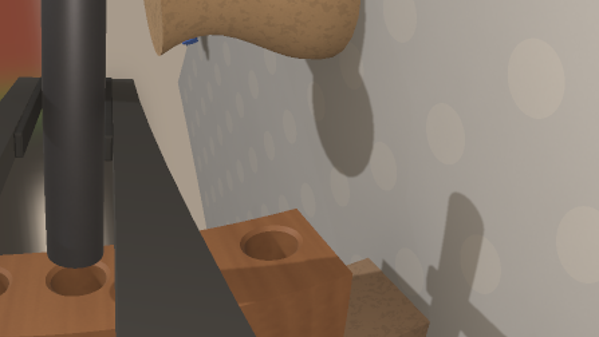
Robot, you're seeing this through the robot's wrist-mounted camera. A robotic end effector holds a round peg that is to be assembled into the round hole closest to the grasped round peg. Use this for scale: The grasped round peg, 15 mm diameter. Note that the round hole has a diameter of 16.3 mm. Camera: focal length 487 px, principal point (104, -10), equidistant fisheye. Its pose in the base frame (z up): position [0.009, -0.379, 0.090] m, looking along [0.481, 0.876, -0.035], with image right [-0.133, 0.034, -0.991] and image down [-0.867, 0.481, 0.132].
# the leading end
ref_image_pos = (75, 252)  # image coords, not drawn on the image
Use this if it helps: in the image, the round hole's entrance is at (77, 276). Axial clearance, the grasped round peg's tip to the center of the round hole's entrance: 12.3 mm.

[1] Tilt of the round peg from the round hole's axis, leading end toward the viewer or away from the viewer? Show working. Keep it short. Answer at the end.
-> If it were straight, the round peg would be seen about 56° from end-on
It's seen about 55° from end-on
Its back end leans 56 - 55 = 1° toward the viewer, so its leading end points away from the viewer
So: away
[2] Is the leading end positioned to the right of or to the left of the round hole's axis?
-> right
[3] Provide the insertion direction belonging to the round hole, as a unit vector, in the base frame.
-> [-0.84, 0.54, 0.00]
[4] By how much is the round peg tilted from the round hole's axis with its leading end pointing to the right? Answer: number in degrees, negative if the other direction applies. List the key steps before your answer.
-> Leading end at (75, 252)
50 mm back along its center line: (73, 74)
If it were straight, that would be at (44, 75)
The difference has a component of 29.3 px to the right
At about 4.25 px/mm, that's 29.3 / 4.25 = 6.9 mm
Its back end leans asin(6.9 / 50) = 8° that way, so its leading end points to the left
So: -8
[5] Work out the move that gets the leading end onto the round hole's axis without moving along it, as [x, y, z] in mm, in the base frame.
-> [2.9, 4.5, 1.2]
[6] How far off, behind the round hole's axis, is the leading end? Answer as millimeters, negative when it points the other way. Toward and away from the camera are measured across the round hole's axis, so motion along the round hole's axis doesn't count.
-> -5.5
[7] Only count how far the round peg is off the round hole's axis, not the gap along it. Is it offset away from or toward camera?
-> Toward
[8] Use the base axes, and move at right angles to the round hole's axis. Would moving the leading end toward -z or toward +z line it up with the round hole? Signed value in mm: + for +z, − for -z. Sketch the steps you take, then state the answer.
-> Move to the right ≈ -0.6 mm, along [0.06, 0.10, -0.99]
Move away from the viewer ≈ 5.5 mm, along [0.53, 0.84, 0.12]
z: -0.6 × -0.99 + 5.5 × 0.12 = 1.3 mm
So: 1.3
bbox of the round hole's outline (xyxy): [49, 260, 105, 293]
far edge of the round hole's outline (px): (74, 261)
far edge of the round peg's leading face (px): (72, 237)
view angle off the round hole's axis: 54°
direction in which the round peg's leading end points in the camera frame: [-0.01, 1.00, 0.07]
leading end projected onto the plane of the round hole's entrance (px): (82, 286)
